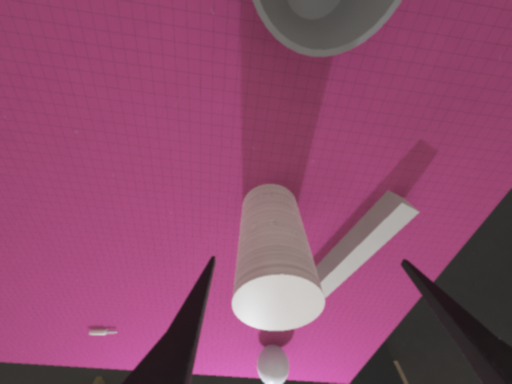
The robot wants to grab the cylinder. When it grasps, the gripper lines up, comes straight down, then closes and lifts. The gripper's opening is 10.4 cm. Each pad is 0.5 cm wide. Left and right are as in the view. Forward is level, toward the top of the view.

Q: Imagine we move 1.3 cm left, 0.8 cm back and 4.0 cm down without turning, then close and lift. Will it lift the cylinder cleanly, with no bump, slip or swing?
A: No.

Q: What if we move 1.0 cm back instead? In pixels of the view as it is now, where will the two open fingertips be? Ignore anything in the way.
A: [217, 270] and [395, 273]

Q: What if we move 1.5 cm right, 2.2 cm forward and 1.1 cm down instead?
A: [242, 214] and [430, 217]

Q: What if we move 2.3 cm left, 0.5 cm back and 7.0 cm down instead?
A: [203, 199] and [324, 202]

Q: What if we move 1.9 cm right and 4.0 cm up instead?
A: [246, 337] and [509, 341]

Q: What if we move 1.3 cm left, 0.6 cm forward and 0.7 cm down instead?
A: [193, 242] and [374, 245]

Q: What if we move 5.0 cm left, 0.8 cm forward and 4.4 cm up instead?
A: [55, 335] and [342, 339]

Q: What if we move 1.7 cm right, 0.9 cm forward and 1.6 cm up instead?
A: [243, 272] and [463, 275]

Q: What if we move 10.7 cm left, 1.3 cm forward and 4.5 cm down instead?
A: [75, 196] and [221, 199]
